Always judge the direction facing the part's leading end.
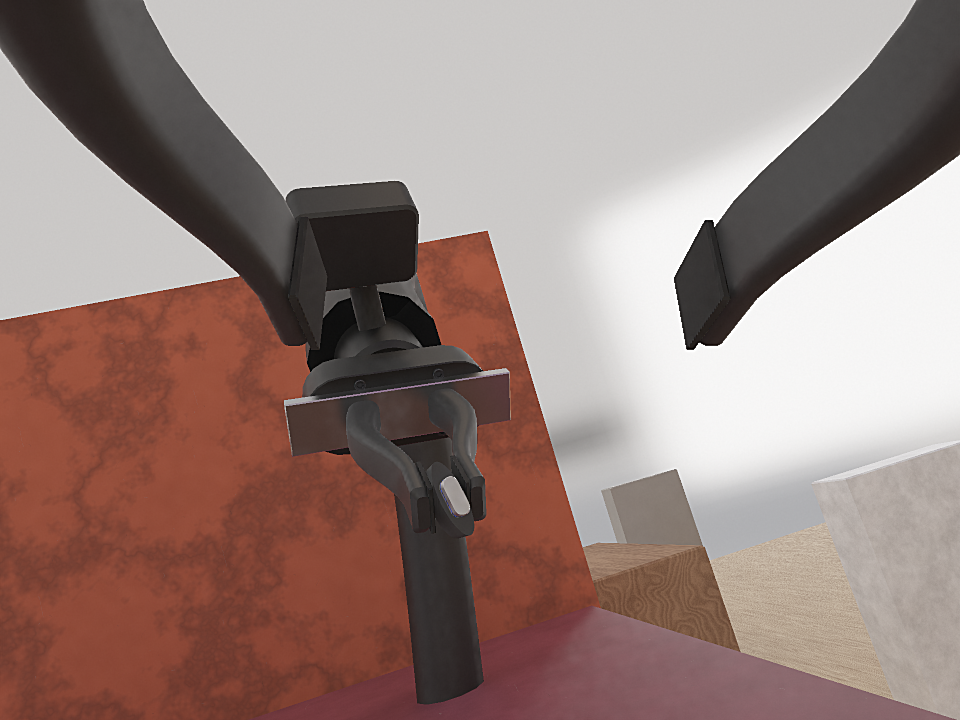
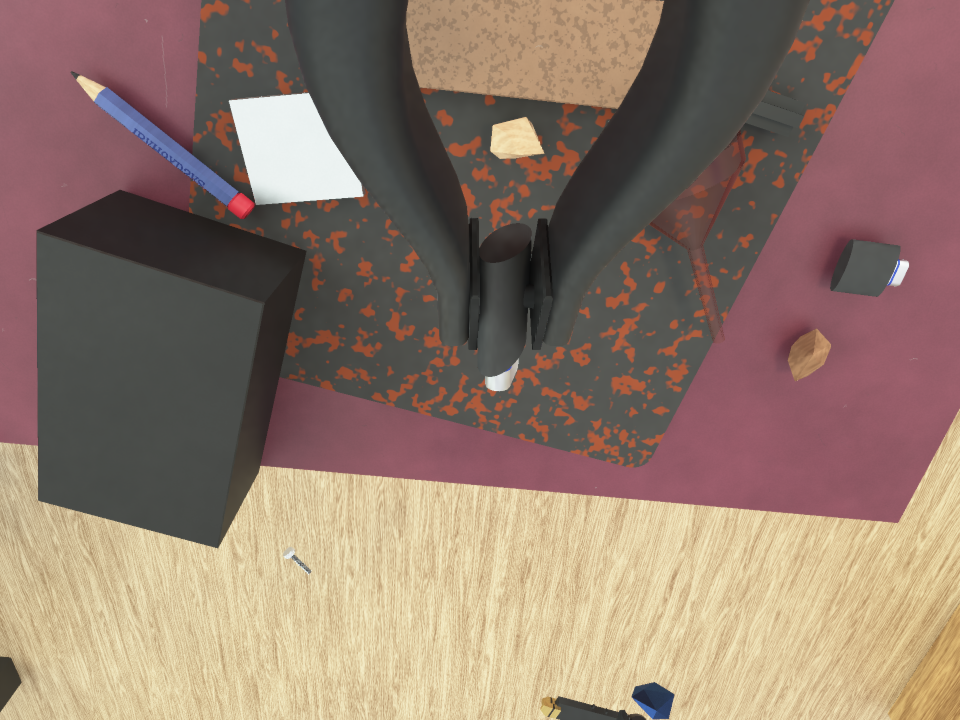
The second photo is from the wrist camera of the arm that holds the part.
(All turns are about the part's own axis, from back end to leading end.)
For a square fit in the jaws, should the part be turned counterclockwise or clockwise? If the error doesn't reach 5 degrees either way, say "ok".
clockwise
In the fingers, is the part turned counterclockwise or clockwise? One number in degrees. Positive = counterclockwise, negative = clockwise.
16
